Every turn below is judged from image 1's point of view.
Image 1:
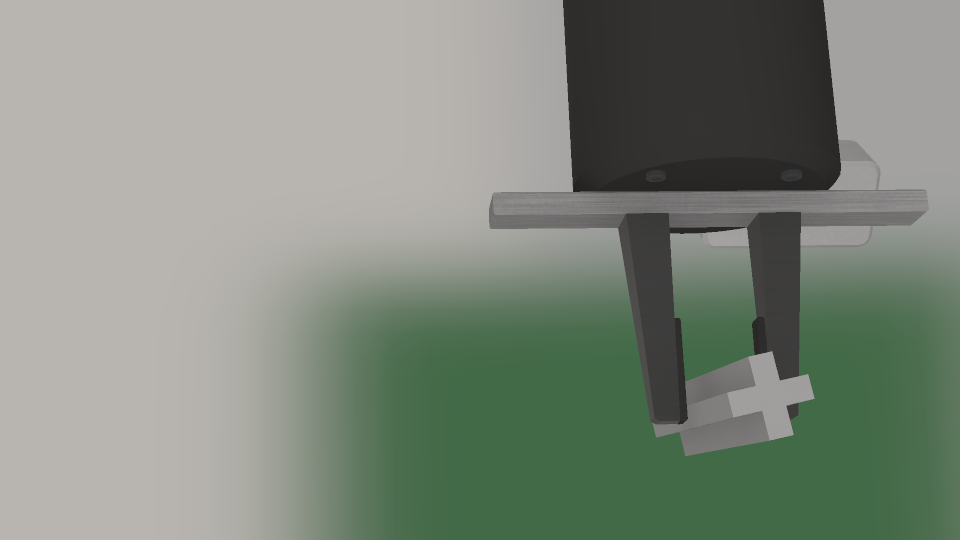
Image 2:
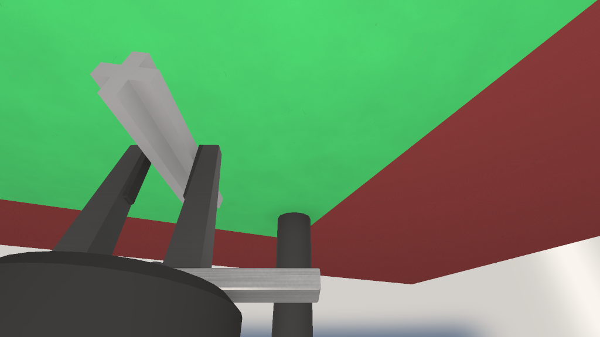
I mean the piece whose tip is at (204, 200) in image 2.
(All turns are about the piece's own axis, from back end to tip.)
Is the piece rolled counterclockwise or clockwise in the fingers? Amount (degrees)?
counterclockwise, 12°
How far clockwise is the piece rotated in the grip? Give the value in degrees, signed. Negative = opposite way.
-12
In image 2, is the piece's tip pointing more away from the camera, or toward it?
away
